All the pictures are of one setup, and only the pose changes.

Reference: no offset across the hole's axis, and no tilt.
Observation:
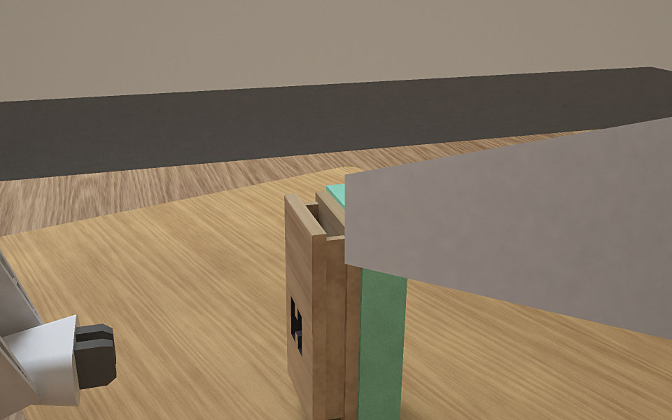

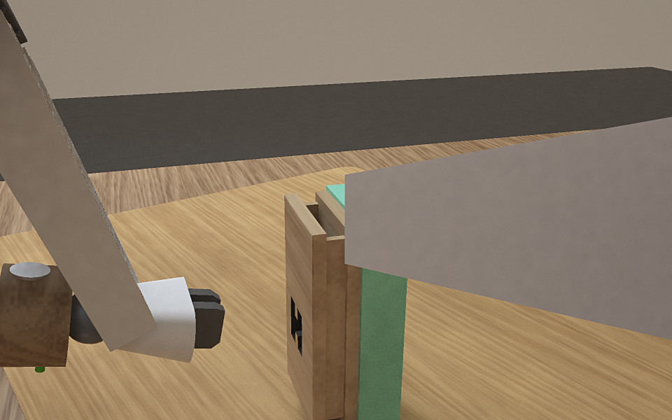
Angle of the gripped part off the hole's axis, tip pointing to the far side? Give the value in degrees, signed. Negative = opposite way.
8

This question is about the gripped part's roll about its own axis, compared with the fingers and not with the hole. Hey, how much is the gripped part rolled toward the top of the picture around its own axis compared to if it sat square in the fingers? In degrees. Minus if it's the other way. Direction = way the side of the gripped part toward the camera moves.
-18

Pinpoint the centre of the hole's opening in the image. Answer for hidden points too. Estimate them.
(296,325)

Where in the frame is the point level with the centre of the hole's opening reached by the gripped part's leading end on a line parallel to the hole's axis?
(296,307)

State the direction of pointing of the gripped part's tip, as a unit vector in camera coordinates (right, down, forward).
[0.92, 0.08, 0.37]

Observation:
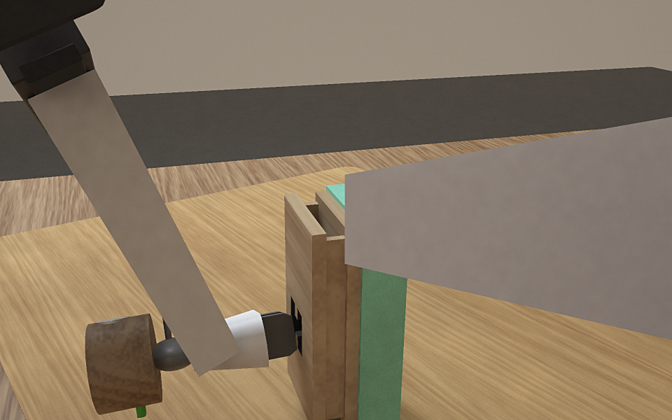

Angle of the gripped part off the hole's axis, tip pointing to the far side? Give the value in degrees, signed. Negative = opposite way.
-4

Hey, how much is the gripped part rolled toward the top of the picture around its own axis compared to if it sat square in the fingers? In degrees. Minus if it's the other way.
0

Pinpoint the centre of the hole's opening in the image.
(296,325)

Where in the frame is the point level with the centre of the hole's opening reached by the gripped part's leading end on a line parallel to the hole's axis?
(296,330)

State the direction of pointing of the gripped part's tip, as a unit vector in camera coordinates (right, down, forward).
[0.96, -0.15, 0.22]

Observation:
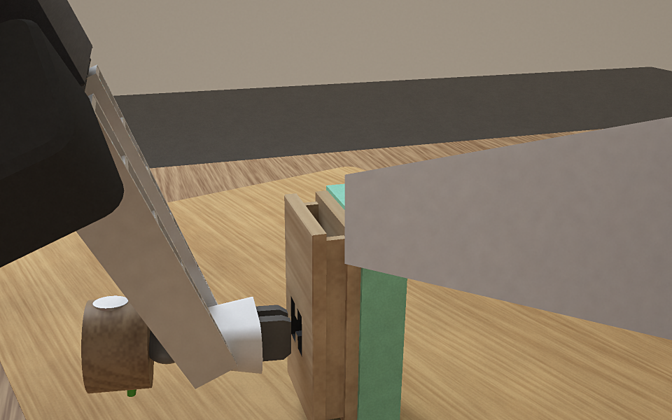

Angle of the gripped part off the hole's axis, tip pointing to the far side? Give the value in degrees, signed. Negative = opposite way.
-4

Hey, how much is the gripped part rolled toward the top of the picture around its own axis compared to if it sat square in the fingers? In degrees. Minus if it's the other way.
7

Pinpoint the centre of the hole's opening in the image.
(296,325)

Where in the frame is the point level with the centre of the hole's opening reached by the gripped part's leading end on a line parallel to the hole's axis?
(296,329)

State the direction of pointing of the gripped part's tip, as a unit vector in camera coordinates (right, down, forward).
[0.98, -0.04, 0.21]

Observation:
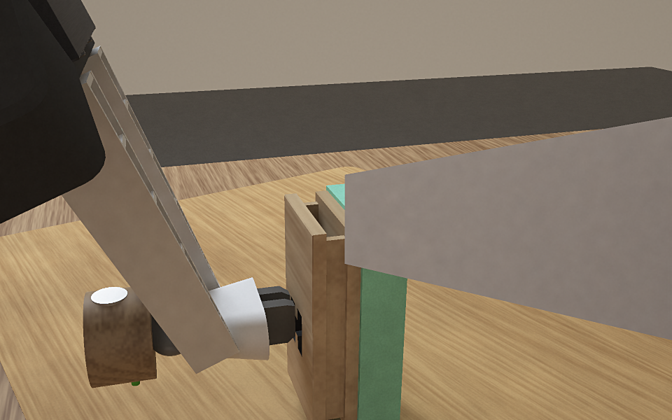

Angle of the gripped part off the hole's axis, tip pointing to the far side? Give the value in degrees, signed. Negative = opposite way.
-2

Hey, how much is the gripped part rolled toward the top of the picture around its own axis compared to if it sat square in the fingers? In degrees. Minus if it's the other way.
0

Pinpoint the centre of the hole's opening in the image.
(296,325)

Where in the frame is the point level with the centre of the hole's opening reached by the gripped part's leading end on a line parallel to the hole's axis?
(296,312)

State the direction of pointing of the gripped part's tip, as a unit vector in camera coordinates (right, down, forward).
[0.96, -0.09, 0.25]

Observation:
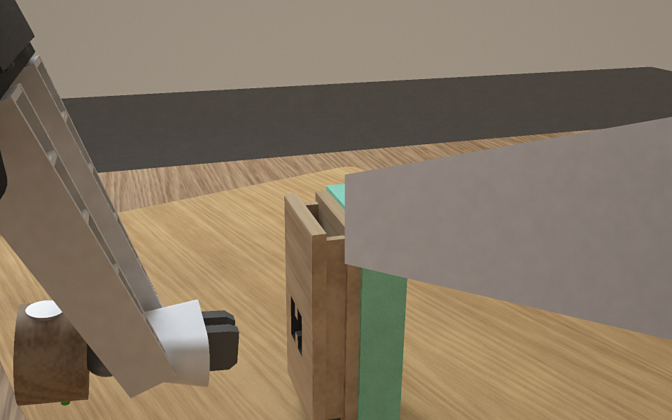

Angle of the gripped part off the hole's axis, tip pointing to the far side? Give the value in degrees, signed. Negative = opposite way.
3

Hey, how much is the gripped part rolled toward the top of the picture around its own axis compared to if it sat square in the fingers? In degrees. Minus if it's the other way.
0

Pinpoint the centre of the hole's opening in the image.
(296,325)

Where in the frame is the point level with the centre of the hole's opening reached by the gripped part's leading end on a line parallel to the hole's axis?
(297,329)

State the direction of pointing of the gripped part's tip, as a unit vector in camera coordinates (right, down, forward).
[0.95, -0.01, 0.32]

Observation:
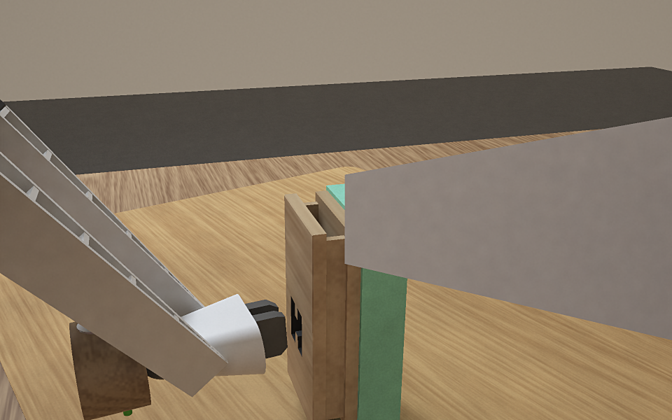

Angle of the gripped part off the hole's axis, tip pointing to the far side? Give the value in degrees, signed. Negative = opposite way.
3

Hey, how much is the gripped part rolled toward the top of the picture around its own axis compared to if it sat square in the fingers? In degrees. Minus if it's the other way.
0

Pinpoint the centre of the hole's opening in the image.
(296,325)

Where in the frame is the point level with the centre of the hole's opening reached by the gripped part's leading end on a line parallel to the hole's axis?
(297,322)

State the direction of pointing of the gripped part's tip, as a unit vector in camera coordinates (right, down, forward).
[0.93, -0.16, 0.34]

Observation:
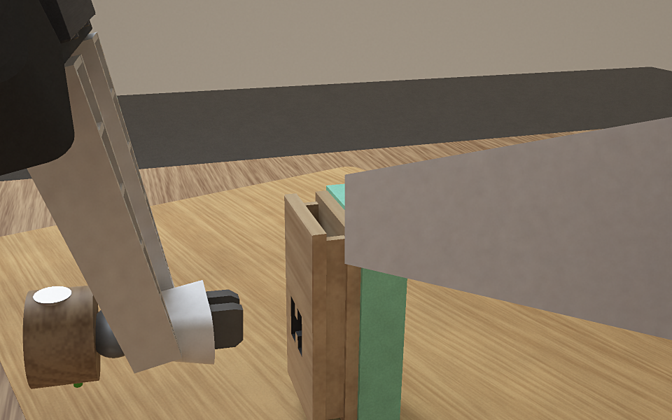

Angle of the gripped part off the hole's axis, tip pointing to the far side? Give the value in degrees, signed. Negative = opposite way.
1

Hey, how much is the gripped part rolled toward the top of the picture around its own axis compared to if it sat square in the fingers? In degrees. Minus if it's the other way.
0

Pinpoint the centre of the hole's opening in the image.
(296,325)

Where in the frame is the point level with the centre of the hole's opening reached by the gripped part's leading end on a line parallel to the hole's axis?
(294,309)

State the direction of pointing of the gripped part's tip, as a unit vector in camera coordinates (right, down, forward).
[0.96, -0.06, 0.28]
